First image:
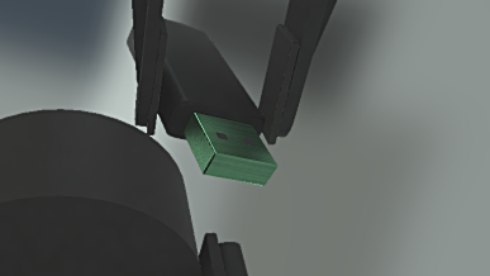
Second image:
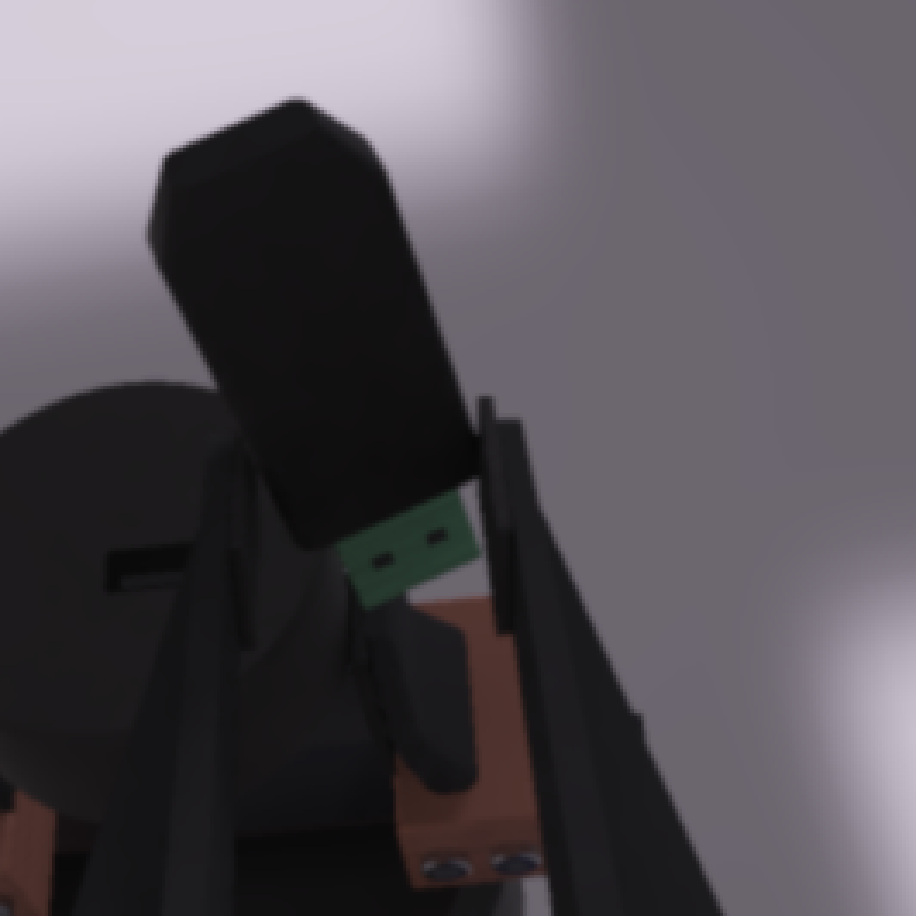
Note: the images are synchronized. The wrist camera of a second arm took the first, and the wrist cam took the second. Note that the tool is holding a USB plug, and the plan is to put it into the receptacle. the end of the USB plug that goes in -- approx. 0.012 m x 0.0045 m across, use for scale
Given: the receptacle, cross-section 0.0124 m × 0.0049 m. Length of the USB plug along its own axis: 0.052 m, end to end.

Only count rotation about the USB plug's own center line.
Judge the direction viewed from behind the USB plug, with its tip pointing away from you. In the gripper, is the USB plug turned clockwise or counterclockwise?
counterclockwise

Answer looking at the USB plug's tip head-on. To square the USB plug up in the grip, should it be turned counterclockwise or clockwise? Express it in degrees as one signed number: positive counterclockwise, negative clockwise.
17

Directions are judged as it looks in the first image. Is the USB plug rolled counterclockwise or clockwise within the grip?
clockwise

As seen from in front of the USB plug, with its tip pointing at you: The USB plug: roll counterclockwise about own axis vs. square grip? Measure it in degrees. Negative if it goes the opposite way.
-17
